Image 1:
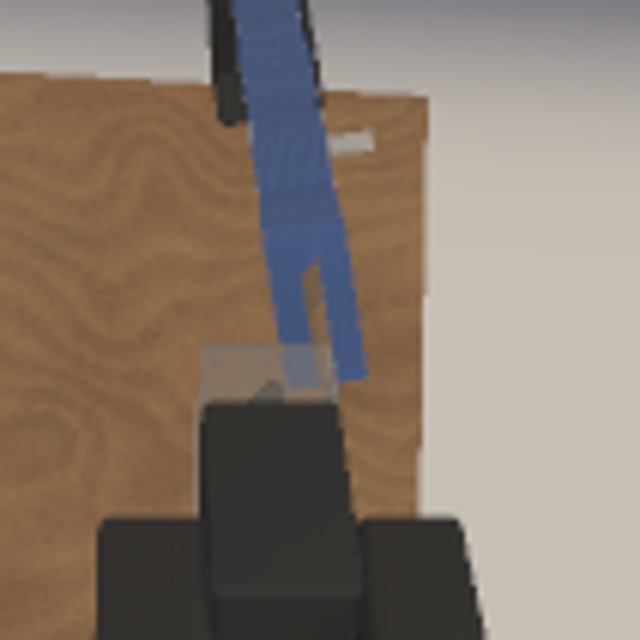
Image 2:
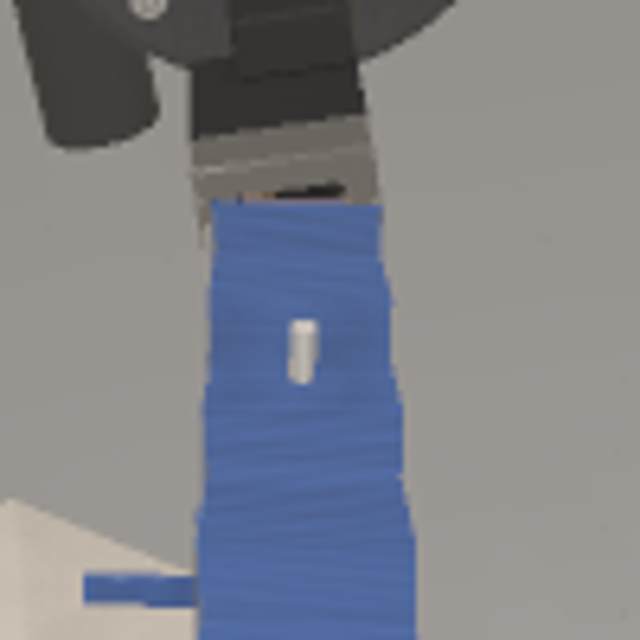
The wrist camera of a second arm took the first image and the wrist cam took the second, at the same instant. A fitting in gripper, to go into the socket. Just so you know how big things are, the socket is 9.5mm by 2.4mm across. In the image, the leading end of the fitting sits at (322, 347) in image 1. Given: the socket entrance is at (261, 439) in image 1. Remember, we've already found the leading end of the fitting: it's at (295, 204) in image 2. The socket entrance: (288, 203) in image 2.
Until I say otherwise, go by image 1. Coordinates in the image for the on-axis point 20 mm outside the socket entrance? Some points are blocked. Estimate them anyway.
(248, 277)
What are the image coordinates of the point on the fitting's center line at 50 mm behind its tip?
(274, 57)
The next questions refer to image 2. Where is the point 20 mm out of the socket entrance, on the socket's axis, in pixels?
(300, 320)
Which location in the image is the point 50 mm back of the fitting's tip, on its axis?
(304, 590)
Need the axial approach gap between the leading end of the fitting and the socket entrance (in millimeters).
10 mm
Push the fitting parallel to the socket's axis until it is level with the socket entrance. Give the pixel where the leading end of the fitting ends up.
(289, 152)
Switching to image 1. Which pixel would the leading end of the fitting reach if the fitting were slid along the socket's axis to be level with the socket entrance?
(333, 430)
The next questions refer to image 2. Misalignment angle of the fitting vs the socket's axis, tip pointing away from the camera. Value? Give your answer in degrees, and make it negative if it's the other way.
-1
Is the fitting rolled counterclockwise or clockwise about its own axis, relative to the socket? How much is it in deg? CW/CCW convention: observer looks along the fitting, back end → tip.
Clockwise, 10 degrees
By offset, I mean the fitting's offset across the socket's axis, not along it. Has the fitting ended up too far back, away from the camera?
No
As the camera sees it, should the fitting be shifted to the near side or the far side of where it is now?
the far side
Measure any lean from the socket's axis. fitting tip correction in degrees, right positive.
-2
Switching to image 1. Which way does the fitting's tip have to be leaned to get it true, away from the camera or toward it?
Away
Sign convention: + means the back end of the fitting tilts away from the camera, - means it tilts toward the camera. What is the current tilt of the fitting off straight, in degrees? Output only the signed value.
+2
